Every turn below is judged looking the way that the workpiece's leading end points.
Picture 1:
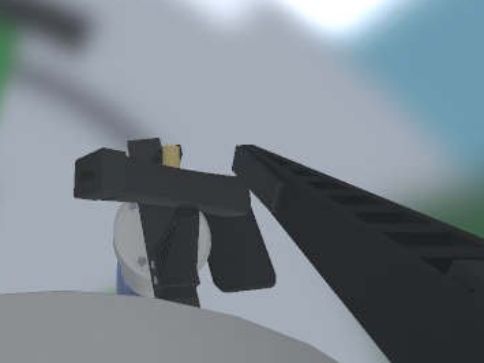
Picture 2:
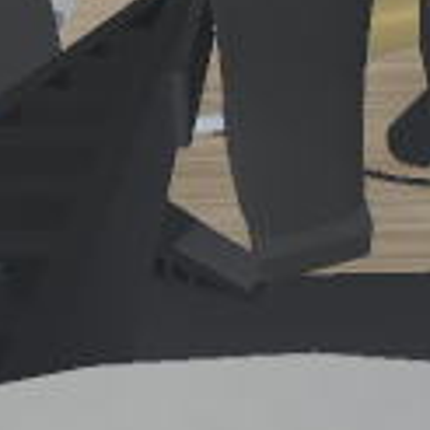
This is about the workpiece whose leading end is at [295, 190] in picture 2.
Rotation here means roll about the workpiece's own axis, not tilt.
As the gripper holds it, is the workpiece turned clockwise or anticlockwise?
Anticlockwise
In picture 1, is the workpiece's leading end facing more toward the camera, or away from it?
Toward
